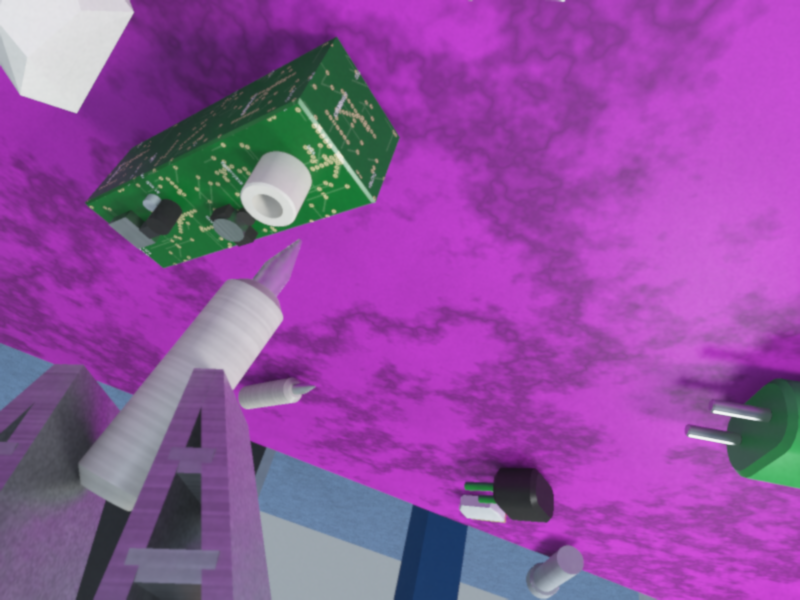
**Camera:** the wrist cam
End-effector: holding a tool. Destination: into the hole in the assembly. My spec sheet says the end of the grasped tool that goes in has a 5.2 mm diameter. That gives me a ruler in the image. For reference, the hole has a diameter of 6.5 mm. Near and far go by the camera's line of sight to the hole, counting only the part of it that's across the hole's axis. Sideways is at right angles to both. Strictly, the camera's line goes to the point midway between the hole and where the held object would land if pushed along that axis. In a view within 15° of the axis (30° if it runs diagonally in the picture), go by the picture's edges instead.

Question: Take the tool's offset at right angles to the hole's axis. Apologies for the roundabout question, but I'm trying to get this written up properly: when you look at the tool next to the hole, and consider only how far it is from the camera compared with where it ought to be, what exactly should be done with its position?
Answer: Move it farther from the camera
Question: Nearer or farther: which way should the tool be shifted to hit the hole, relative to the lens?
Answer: Farther
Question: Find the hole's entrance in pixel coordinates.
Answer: (267, 206)
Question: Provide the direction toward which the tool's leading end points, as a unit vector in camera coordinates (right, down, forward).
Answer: [0.44, -0.76, 0.48]
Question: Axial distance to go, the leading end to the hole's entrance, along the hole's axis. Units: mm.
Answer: 8.6 mm
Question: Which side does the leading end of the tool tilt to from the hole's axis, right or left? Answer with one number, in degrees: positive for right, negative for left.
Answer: 10
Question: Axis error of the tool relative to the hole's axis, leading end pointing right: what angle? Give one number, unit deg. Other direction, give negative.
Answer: 10
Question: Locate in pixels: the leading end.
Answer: (300, 240)
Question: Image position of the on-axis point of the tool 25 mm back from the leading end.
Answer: (218, 348)
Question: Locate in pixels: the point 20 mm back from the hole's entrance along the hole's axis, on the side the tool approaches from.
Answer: (225, 282)
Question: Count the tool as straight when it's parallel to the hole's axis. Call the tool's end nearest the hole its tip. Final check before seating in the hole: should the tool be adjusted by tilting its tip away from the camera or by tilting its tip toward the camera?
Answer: It should be adjusted by tilting its tip 10° away from the camera.
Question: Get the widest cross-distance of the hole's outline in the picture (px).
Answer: 34 px
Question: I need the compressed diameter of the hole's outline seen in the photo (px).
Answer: 21 px
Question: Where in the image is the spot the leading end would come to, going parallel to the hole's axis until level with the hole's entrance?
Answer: (315, 209)
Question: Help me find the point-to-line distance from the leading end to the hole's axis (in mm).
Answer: 10.3 mm
